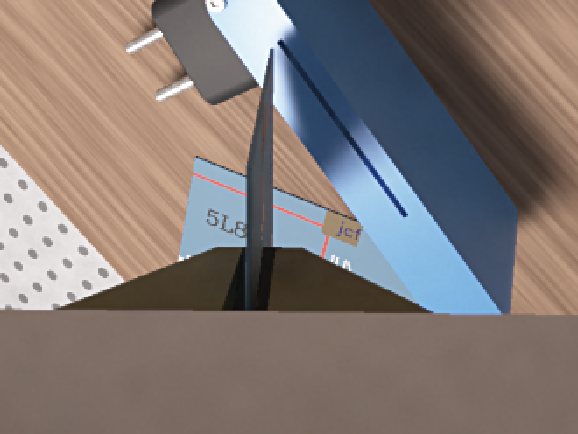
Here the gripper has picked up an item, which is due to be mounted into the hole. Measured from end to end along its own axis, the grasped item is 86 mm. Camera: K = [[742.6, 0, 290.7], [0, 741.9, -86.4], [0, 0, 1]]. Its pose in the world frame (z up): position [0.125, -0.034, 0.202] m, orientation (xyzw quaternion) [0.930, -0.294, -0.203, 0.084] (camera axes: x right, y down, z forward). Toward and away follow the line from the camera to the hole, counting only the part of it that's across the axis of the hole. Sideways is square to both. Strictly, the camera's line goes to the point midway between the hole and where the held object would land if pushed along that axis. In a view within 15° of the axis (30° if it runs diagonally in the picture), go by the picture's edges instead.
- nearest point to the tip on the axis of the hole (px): (332,149)
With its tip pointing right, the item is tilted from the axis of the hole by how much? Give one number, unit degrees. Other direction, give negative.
-9.2
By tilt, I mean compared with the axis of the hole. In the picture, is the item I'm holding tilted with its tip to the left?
Yes
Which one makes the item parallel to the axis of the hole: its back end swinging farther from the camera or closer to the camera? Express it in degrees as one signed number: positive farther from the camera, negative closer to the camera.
23.3
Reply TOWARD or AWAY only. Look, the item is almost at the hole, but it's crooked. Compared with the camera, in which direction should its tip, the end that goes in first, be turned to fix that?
TOWARD
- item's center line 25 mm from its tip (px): (267,195)
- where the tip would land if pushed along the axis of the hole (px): (284,136)
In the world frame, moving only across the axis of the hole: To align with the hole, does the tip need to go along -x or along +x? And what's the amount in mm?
16 mm +x
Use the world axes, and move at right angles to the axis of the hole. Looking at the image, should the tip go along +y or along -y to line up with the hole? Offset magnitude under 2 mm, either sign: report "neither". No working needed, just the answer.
-y
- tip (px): (271,157)
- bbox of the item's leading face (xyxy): [269, 53, 273, 260]
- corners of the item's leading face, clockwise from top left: (270,53), (273,53), (272,260), (269,260)
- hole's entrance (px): (342,129)
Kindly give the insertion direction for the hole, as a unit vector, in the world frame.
[0.00, 0.00, -1.00]
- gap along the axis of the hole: 9 mm
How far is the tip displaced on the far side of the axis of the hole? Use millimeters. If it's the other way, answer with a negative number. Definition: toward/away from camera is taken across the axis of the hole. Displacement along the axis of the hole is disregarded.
11
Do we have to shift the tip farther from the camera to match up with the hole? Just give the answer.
no
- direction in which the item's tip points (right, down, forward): [0.01, 0.00, 1.00]
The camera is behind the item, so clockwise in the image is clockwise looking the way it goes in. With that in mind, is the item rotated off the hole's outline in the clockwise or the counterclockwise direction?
It's rotated off in the clockwise direction.
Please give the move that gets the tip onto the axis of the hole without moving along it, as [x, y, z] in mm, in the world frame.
[15.7, -5.2, 0.0]
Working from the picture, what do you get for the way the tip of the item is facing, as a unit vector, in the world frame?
[-0.42, -0.04, -0.91]
